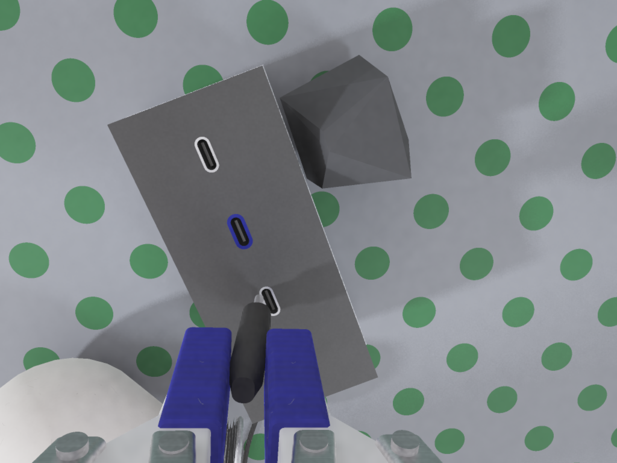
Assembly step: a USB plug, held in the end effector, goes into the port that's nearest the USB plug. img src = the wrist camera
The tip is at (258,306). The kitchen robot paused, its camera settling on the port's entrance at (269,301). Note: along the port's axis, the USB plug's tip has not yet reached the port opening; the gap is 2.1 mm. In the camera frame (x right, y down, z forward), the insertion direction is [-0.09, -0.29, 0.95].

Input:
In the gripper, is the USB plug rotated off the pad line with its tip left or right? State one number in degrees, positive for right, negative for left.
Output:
5
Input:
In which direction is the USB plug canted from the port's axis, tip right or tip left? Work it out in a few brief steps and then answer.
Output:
Tip at (258,306)
30 mm back along its center line: (247,367)
If it were straight, that would be at (258,363)
The difference has a component of 11.4 px left
At about 4.31 px/mm, that's 11.4 / 4.31 = 2.6 mm
Its rear end leans asin(2.6 / 30) = 5° that way, so its tip points right
Final answer: Right
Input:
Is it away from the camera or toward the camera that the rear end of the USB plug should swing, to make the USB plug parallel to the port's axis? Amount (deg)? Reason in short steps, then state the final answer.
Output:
Tip at (258,306)
30 mm back along its center line: (247,367)
If it were straight, that would be at (258,363)
The difference has a component of 4.1 px away from the camera
At about 3.76 px/mm, that's 4.1 / 3.76 = 1.1 mm
Its rear end leans asin(1.1 / 30) = 2° that way, so its tip points toward the camera
Final answer: Toward, 2 degrees
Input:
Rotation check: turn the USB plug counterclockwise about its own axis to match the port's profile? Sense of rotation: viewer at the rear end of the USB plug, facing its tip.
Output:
Yes
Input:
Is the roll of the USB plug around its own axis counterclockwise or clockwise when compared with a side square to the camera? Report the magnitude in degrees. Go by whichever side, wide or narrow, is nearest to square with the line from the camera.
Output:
Counterclockwise, 7 degrees
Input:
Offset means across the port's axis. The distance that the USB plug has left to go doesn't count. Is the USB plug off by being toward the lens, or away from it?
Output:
Away from the lens, 0.6 mm.
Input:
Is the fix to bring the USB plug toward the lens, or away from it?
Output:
Toward the lens, 0.6 mm.
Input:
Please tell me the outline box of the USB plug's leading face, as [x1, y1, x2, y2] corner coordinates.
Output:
[254, 294, 263, 319]
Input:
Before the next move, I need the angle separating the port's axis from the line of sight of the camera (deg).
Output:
25 degrees
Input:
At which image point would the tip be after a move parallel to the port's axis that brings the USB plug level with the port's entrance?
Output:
(258,303)
